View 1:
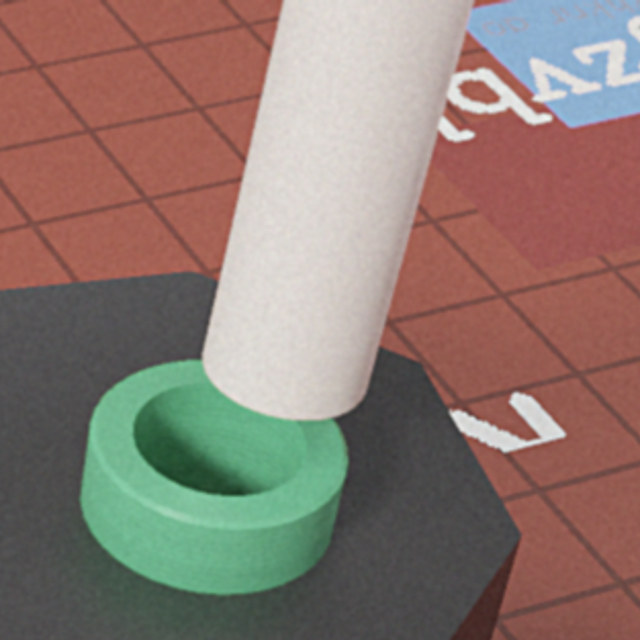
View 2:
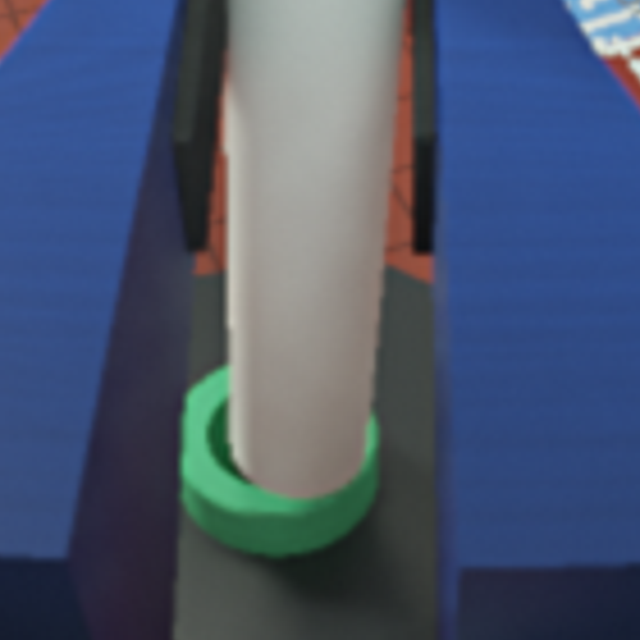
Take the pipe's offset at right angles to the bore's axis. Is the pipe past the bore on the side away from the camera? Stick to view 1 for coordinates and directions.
Yes

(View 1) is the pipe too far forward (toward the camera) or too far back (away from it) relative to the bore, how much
too far back, 3.9 mm

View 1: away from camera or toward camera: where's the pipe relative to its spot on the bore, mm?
away from camera, 3.9 mm

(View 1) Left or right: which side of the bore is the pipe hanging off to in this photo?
right

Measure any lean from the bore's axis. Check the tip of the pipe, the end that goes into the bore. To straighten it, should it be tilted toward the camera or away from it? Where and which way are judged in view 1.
Away from it

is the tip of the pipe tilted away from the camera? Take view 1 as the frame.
no

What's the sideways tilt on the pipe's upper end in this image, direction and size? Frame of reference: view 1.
Right, 2°

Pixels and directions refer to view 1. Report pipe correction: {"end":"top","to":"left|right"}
{"end":"top","to":"left"}
